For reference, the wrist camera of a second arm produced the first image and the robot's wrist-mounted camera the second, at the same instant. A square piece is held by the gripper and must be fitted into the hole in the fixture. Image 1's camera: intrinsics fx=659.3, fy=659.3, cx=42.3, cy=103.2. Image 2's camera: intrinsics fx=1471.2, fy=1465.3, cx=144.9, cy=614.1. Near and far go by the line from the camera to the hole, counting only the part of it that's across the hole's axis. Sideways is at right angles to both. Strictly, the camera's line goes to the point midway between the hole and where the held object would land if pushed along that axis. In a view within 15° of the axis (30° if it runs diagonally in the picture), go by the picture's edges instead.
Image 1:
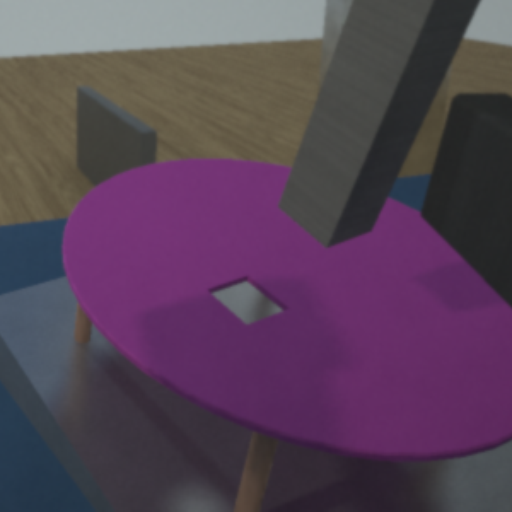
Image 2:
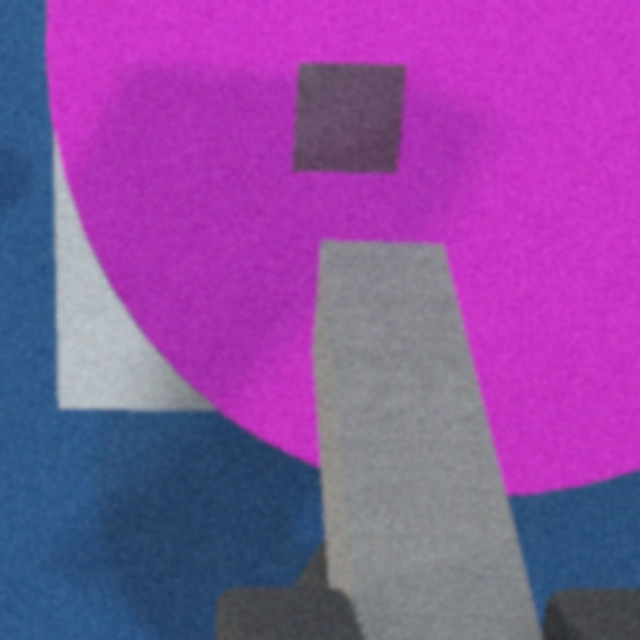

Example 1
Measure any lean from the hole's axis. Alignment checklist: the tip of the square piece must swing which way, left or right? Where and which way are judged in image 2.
left

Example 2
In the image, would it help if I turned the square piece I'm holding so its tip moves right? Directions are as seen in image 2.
No

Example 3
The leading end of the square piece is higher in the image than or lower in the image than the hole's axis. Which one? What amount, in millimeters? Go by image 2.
lower, 14 mm

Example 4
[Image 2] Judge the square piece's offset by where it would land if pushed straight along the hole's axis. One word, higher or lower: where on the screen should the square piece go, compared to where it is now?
higher

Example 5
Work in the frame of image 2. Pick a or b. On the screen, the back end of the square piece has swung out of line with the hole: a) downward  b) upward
a

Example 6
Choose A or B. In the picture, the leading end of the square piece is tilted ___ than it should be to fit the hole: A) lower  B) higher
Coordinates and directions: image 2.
B

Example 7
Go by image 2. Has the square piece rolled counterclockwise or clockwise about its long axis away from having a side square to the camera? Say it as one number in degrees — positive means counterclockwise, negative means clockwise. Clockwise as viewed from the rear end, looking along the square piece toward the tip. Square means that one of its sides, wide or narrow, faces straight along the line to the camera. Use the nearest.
-13.6
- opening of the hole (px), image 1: (247, 298)
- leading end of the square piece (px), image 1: (323, 219)
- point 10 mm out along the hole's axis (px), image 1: (255, 264)
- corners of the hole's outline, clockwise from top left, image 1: (206, 289), (248, 275), (289, 308), (246, 324)
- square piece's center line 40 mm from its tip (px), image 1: (394, 48)
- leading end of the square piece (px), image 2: (376, 296)
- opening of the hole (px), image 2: (349, 120)
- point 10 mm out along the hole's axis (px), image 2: (358, 135)
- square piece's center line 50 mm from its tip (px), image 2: (414, 552)
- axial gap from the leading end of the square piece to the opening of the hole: 30 mm
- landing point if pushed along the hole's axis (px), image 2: (347, 230)
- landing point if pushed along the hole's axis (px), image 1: (294, 334)
